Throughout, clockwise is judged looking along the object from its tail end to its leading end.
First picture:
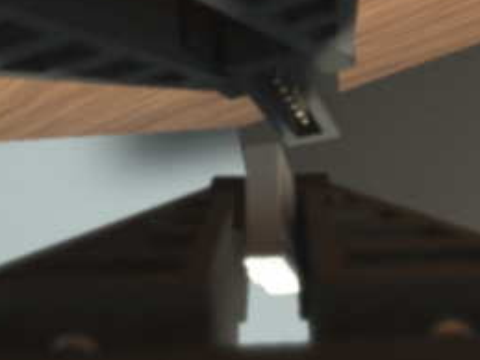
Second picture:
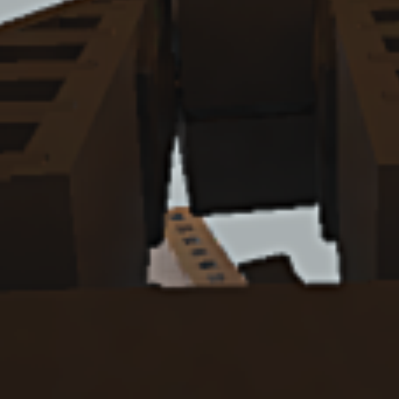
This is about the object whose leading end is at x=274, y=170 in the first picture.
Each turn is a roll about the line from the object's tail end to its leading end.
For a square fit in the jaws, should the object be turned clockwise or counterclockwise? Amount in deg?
8 degrees clockwise
